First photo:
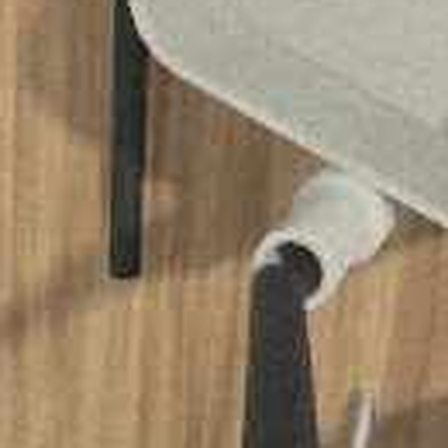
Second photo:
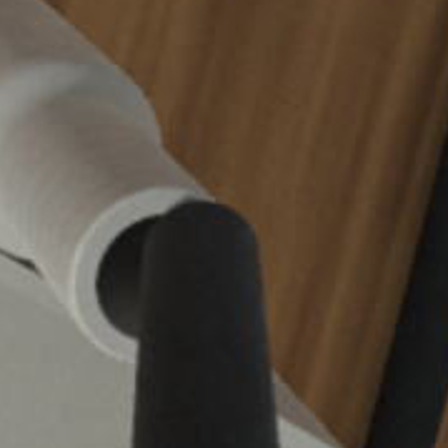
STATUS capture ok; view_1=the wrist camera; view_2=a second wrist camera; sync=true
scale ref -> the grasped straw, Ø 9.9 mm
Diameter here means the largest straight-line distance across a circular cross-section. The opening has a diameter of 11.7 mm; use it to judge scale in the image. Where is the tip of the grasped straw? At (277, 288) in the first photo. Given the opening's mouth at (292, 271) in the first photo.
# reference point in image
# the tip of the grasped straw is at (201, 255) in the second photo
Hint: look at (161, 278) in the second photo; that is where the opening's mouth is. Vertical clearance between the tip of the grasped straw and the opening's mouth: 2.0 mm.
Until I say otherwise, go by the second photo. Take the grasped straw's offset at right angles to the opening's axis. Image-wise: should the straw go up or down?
Down
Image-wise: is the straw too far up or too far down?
Too far up
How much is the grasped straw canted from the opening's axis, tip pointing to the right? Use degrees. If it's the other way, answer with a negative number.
+17
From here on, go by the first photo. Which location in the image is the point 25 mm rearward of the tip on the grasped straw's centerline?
(278, 337)
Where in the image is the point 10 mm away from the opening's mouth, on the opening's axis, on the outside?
(277, 289)
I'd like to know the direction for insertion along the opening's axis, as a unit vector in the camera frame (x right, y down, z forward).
[0.27, -0.25, 0.93]
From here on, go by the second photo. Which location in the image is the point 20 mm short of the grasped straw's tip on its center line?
(203, 337)
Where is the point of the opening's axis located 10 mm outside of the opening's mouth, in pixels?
(197, 318)
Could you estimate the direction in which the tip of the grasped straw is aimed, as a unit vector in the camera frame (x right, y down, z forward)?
[-0.02, -0.23, 0.97]
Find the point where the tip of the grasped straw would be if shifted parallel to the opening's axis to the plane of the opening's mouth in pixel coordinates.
(194, 248)
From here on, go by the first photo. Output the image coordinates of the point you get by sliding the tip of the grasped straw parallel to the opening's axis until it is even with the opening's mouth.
(280, 285)
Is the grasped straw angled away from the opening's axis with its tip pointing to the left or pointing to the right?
left
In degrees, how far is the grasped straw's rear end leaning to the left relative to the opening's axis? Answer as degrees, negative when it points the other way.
-17
